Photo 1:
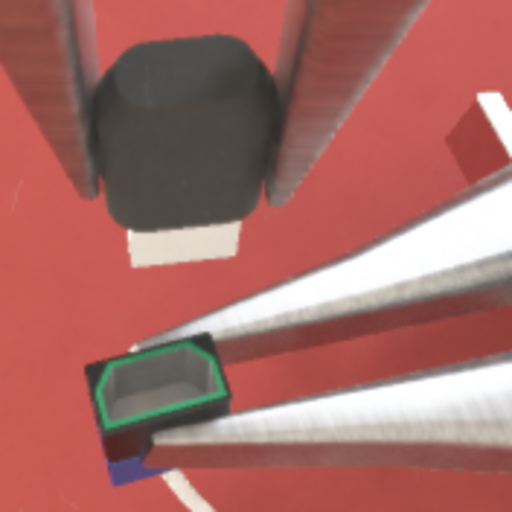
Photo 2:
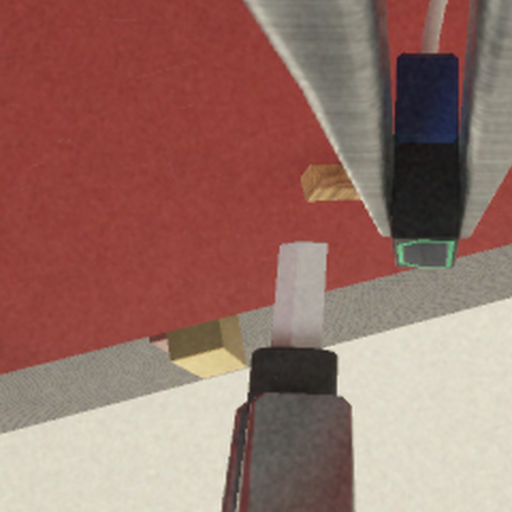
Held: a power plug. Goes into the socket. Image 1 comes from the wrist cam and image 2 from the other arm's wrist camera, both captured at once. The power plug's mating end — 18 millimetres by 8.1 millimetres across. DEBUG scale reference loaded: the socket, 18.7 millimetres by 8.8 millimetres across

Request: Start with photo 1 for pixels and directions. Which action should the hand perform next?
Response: Turn the power plug 9 deg counterclockwise, as seen from its rear end. Move the power plug 3.7 mm left and 24.2 mm toward the camera. Then guide it straight in.
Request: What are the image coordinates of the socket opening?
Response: (157, 381)
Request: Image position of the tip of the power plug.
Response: (180, 241)
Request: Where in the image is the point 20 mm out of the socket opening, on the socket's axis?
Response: (156, 338)
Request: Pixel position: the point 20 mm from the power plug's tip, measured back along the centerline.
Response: (182, 184)
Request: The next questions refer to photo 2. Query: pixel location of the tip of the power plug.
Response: (303, 254)
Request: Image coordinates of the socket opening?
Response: (425, 254)
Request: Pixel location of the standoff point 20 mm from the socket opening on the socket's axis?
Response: (424, 358)
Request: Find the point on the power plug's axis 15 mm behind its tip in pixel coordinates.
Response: (297, 338)
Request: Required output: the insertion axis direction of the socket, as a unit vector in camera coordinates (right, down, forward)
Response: [0.02, -0.94, 0.34]
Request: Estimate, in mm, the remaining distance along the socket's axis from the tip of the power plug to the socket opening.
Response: 3.1 mm
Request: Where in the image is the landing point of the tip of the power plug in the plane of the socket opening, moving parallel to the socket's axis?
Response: (304, 237)
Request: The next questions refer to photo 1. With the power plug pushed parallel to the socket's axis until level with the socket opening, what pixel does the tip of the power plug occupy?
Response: (180, 248)
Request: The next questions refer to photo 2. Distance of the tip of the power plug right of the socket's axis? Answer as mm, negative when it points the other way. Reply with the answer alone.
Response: -22.9
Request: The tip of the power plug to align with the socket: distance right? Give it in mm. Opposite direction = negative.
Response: 22.9
